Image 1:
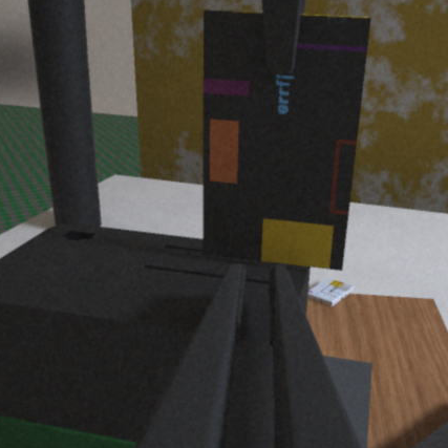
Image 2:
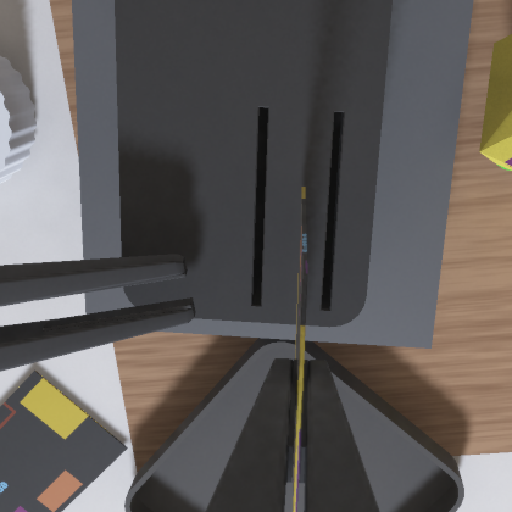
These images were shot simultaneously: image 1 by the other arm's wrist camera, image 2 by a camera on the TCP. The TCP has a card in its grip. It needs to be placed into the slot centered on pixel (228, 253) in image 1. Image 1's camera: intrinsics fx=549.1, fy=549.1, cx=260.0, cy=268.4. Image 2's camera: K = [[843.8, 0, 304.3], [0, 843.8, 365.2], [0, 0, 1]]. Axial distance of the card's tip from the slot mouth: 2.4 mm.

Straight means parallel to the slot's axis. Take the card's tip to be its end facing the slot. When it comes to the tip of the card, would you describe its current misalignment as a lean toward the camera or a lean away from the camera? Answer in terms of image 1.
Toward

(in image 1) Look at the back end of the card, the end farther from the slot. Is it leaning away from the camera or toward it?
Away

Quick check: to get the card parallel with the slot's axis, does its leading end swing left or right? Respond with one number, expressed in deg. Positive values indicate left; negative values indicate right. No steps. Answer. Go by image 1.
0

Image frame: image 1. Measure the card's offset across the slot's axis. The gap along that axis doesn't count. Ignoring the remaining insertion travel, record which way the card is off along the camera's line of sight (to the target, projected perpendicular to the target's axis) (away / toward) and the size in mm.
Toward, 12 mm

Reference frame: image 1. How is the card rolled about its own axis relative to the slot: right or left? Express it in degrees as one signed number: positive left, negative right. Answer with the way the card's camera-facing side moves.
-1
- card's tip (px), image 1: (271, 262)
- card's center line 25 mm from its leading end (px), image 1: (274, 198)
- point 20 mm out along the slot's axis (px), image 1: (229, 206)
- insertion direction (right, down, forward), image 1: [-0.04, 0.90, 0.43]
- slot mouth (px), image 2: (332, 215)
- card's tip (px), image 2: (299, 281)
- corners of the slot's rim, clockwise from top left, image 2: (334, 112), (343, 112), (329, 309), (321, 309)
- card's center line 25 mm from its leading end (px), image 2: (299, 309)
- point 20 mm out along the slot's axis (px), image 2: (332, 231)
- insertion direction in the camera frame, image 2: [0.03, -0.38, 0.93]
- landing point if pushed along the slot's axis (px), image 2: (299, 278)
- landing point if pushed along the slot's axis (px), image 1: (270, 267)
